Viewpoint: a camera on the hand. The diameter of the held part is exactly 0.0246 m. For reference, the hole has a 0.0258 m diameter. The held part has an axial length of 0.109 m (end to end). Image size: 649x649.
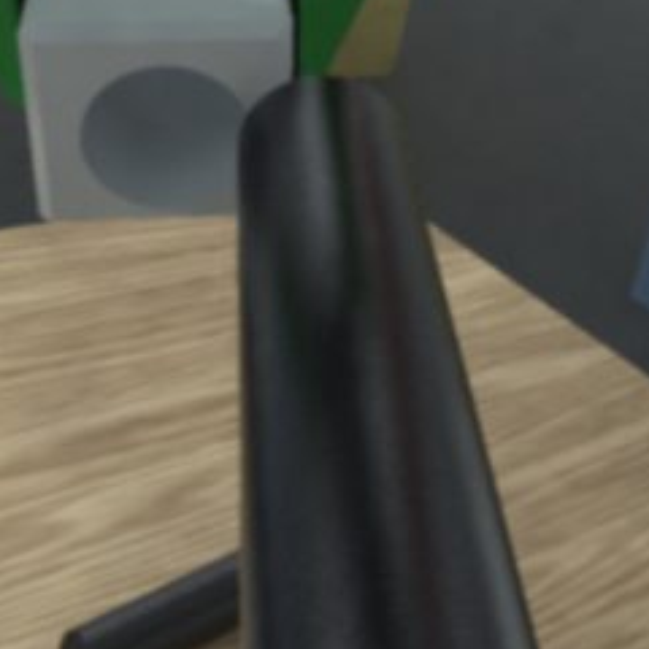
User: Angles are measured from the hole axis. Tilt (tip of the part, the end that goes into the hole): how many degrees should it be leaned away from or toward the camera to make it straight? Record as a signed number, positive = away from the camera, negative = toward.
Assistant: -4.6°
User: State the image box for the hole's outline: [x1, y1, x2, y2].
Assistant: [79, 66, 252, 208]
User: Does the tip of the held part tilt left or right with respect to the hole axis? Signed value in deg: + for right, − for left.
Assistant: 0.9
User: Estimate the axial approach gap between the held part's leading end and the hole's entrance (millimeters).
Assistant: 2.8
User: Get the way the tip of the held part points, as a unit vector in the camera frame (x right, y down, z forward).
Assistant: [-0.02, -0.45, 0.89]
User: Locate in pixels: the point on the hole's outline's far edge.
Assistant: (173, 208)
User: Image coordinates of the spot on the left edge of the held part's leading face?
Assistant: (249, 146)
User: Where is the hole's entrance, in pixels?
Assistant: (166, 140)
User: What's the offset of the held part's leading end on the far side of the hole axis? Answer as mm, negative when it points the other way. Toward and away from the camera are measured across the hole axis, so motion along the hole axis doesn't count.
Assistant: 0.0
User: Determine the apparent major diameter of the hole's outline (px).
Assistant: 173
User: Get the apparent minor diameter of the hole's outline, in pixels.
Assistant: 142
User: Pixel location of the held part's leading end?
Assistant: (319, 143)
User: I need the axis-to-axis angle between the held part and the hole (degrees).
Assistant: 4.6
